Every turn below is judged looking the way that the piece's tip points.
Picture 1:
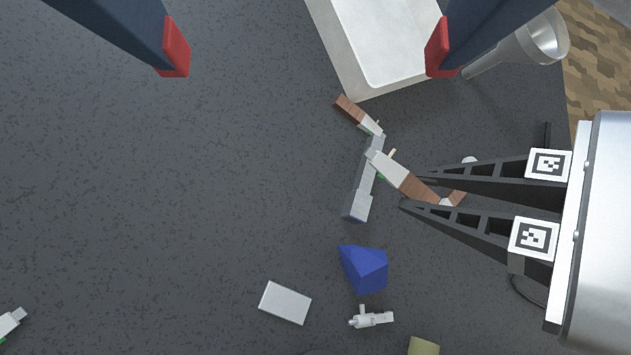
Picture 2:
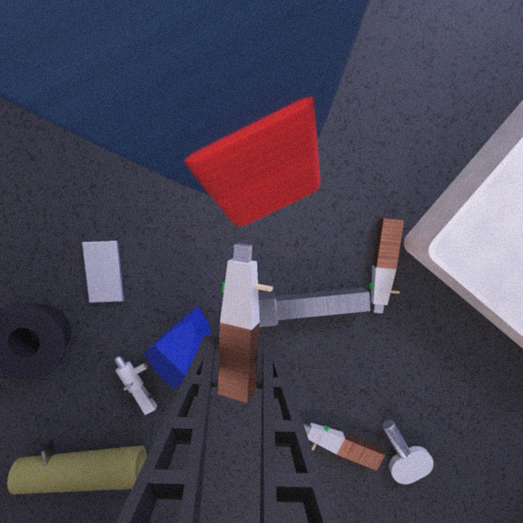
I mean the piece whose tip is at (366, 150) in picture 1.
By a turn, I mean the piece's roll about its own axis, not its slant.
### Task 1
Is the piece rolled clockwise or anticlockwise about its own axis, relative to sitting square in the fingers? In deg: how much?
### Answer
23° anticlockwise

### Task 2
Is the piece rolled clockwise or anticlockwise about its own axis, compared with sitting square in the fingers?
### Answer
anticlockwise
